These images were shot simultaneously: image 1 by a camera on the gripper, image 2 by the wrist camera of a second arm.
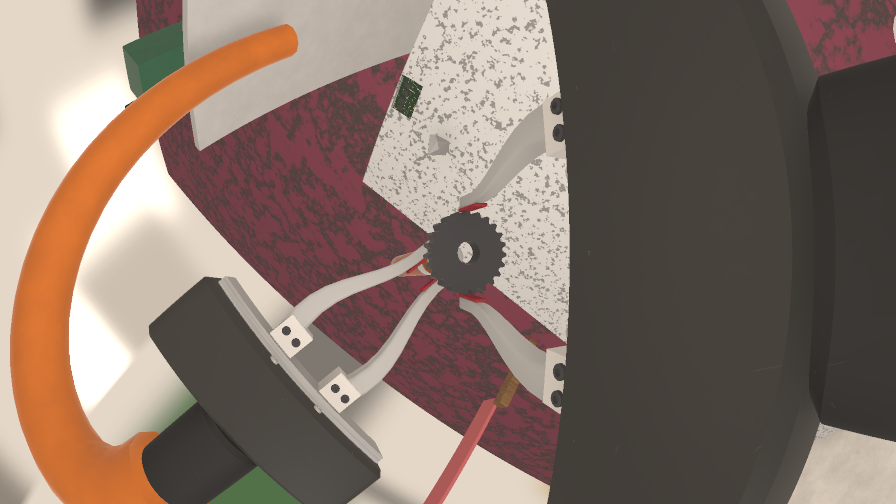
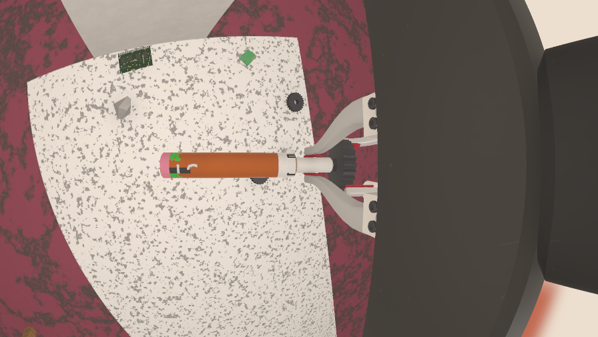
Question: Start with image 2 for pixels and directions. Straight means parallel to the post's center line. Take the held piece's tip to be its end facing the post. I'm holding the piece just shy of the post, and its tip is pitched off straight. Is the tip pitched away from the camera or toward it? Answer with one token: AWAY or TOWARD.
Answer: AWAY
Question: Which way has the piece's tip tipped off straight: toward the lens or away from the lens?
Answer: Away from the lens, by 5.5°.
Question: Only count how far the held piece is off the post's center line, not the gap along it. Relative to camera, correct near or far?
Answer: Near
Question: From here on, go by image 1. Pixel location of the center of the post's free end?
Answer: (454, 256)
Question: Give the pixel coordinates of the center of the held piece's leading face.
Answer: (462, 252)
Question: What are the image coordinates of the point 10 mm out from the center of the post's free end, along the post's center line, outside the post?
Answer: (461, 255)
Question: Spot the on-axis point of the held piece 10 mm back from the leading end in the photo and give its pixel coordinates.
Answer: (468, 252)
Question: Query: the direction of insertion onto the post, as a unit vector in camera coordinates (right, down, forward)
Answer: [-0.35, 0.09, 0.93]
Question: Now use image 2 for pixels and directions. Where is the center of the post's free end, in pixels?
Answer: (330, 165)
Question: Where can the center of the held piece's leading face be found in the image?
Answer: (334, 165)
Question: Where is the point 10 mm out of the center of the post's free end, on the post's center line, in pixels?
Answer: (341, 165)
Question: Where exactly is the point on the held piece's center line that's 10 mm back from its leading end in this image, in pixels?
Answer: (345, 165)
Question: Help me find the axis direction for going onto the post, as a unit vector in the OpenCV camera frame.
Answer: [-0.96, 0.00, -0.27]
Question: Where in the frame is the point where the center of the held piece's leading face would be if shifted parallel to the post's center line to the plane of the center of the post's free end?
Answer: (329, 165)
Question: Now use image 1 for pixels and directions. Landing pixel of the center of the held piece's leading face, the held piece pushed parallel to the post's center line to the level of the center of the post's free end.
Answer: (458, 253)
